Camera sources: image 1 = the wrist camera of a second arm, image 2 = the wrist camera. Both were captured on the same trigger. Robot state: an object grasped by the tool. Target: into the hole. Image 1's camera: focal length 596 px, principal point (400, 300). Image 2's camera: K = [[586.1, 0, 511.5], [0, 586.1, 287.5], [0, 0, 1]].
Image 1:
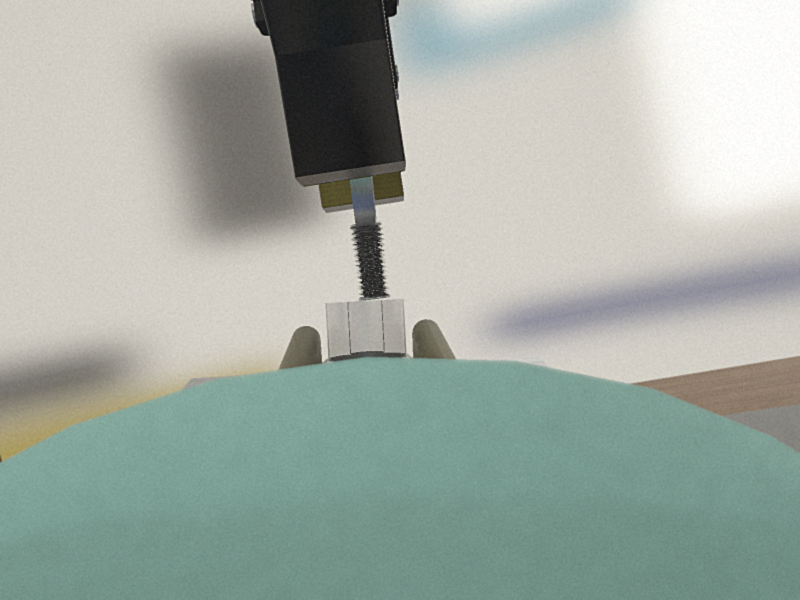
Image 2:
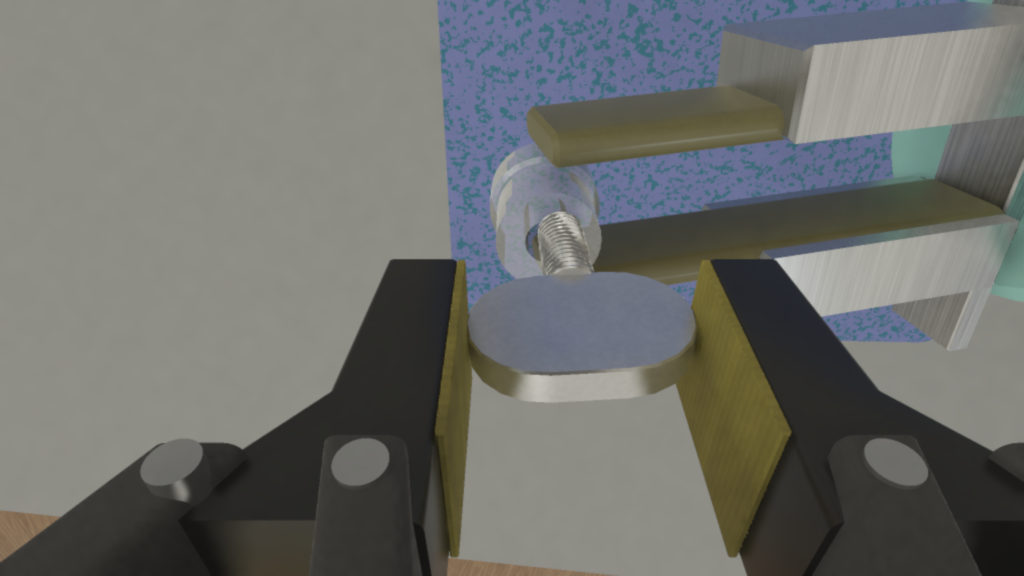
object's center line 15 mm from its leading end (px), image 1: (367, 235)
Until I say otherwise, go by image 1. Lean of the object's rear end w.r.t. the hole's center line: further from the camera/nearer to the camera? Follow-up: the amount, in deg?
2° nearer
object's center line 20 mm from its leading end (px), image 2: (572, 296)
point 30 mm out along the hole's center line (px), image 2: (560, 342)
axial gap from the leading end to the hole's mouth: 0 mm
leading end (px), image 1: (374, 298)
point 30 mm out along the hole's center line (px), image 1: (358, 175)
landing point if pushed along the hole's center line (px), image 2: (559, 229)
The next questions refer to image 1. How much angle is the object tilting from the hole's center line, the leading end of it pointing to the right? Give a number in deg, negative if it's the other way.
+4
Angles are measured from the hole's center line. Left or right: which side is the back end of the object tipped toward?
Left
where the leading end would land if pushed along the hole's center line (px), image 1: (374, 300)
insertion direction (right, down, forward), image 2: [0.00, -0.52, 0.86]
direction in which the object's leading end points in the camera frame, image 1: [0.11, 0.99, 0.04]
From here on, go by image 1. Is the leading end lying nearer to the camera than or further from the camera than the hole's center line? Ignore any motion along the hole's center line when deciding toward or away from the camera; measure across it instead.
nearer
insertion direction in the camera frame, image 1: [0.05, 1.00, 0.01]
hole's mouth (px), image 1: (364, 300)
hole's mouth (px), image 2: (548, 242)
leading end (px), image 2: (559, 230)
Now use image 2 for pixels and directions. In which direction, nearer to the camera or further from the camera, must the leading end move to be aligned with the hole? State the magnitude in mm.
2 mm further
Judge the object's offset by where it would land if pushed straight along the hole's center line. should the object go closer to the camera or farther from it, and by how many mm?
farther from the camera, 2 mm
